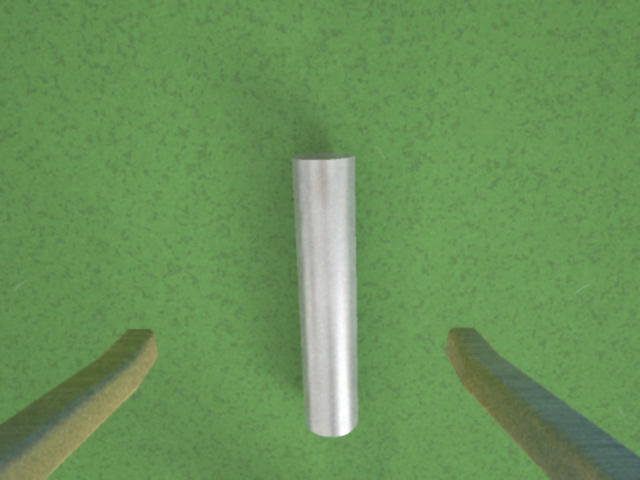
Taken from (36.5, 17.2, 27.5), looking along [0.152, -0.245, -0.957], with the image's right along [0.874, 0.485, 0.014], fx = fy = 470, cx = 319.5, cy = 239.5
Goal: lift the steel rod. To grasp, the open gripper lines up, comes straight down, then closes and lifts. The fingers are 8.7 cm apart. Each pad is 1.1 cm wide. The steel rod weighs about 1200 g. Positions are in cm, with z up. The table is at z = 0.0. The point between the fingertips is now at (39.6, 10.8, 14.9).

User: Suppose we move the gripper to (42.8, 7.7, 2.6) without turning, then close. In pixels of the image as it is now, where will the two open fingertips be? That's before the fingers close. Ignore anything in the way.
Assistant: (255, 305) and (406, 304)

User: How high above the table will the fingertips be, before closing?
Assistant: 2.6 cm

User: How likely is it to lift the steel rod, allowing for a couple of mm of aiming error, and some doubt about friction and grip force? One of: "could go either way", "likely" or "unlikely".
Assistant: unlikely
